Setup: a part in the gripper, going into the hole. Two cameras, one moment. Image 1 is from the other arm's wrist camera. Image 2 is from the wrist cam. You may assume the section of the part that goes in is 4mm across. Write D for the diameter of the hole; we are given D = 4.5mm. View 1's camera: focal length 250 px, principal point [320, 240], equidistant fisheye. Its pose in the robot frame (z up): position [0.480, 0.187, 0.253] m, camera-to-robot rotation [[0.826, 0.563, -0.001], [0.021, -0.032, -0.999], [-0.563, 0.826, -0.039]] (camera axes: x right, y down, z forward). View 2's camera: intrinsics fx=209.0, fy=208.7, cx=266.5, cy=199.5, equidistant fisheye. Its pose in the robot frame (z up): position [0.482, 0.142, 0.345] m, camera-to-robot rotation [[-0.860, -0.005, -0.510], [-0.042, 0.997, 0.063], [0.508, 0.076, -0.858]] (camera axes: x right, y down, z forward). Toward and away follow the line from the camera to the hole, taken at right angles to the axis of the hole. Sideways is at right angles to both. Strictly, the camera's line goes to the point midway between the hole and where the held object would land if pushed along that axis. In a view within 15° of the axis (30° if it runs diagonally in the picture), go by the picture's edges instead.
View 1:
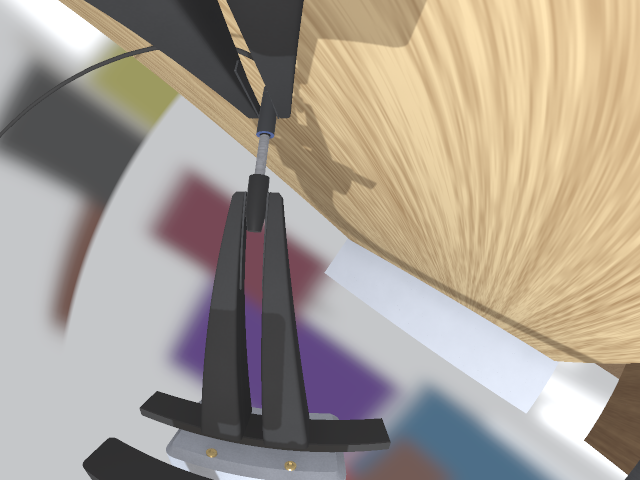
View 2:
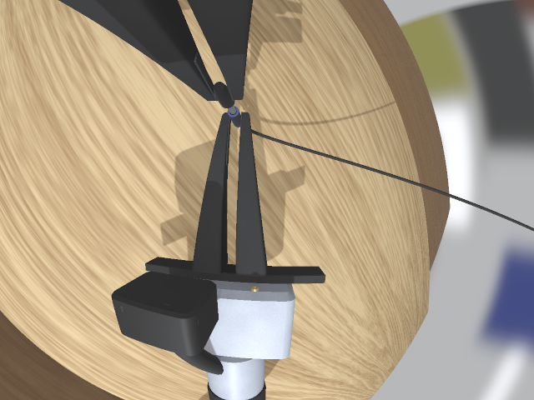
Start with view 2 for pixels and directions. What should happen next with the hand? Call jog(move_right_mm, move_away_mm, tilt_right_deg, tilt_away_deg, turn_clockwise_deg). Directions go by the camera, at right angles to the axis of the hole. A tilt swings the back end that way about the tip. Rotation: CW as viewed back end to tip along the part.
jog(-0.1, 0.0, 2, 3, 0)

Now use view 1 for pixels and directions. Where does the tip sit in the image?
[264, 135]

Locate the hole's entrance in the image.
[265, 135]

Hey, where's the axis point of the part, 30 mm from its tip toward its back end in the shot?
[256, 208]

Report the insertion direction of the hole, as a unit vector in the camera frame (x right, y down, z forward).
[0.05, -1.00, 0.03]

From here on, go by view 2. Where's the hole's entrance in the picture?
[233, 111]

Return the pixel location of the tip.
[233, 111]

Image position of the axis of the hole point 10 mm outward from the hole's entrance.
[230, 105]

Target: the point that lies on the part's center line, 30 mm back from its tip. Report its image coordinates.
[222, 93]

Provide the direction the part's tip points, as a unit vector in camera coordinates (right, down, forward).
[0.02, -0.11, 0.99]

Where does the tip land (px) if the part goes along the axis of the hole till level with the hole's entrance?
[233, 111]

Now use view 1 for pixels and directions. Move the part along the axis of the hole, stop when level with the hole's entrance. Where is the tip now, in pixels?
[264, 135]

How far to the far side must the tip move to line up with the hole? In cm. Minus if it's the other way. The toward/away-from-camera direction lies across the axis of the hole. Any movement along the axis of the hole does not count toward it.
-0.01

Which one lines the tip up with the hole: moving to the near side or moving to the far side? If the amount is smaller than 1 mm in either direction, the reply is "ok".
ok
